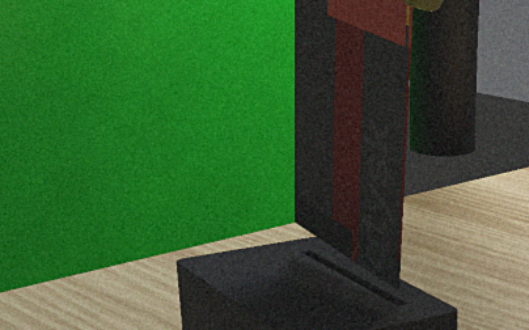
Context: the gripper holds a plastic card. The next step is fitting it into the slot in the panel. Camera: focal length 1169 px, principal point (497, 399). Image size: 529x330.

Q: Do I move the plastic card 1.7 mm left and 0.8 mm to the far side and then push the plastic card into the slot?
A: Not yet. That move goes the wrong way. Swing the plastic card's tail end 3 deg left and 5 deg to the far side, pivoting on its tip. Twist it 3 deg clockwise, as seen from its tail end. Move the plastic card 1.7 mm right and 0.8 mm to the far side. Then push it straight in.

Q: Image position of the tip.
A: (344, 254)

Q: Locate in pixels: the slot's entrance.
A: (351, 276)

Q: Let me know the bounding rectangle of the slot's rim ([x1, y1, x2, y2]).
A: [302, 250, 406, 305]

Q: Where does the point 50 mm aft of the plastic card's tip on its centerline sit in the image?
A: (348, 76)

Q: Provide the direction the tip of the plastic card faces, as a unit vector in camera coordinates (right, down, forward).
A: [-0.08, 0.87, 0.49]

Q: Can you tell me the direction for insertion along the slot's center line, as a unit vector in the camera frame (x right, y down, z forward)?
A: [-0.03, 0.91, 0.41]

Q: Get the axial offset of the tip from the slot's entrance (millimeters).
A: 6.7 mm

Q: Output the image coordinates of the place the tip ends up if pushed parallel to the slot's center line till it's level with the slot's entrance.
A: (344, 277)

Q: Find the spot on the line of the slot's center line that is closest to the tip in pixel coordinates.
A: (350, 253)

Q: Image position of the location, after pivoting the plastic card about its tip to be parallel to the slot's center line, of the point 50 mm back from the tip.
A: (339, 72)
